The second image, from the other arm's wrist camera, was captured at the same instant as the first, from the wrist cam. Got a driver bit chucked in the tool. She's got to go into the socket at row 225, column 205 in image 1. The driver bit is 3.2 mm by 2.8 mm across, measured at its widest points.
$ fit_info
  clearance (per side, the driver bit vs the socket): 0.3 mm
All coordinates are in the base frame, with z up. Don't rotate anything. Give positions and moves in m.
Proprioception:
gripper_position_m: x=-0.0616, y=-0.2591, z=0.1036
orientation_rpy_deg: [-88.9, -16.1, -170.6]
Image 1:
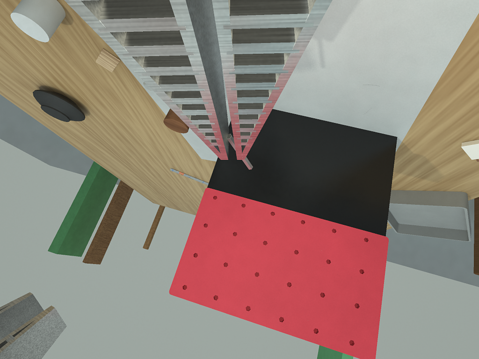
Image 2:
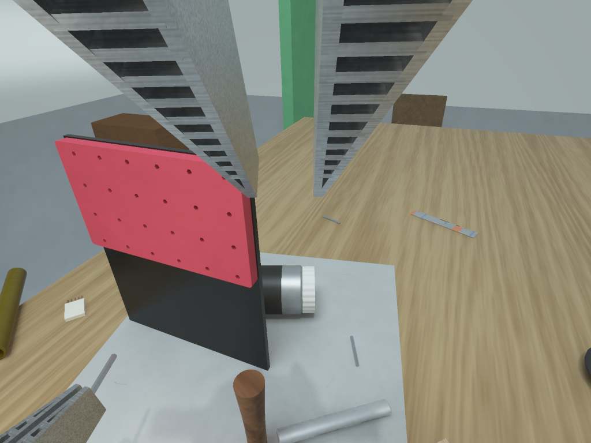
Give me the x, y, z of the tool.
x=-0.0616, y=-0.2591, z=0.1036
